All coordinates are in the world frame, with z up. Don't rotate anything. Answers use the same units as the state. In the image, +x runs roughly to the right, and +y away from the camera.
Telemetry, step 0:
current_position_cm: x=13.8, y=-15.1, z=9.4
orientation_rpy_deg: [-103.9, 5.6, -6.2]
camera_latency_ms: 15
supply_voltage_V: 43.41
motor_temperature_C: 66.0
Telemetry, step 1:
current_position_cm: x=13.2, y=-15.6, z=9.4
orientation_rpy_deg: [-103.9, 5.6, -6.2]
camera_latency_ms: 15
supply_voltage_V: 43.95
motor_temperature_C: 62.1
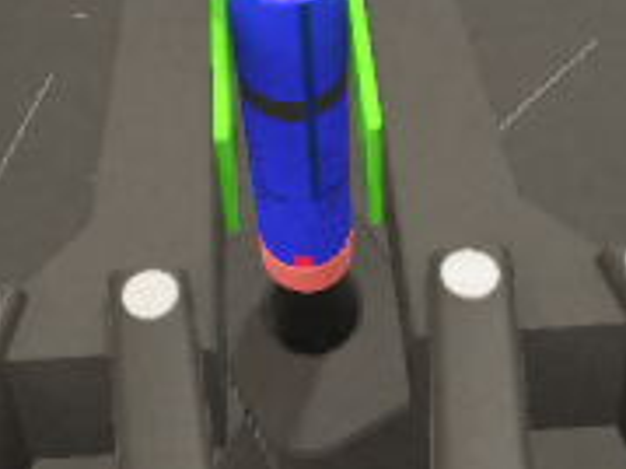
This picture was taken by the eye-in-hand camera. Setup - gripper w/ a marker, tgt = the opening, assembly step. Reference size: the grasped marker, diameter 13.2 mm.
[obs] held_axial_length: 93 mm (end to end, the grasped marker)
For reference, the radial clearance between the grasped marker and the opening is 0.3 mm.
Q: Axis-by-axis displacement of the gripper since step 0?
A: x=-0.6, y=-0.5, z=0.0
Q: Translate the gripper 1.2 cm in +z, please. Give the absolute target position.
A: x=13.2, y=-15.6, z=10.6
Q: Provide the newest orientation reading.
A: [-103.9, 5.6, -6.2]
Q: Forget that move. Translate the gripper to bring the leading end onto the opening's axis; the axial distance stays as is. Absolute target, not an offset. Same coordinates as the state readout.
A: x=13.1, y=-16.0, z=9.4
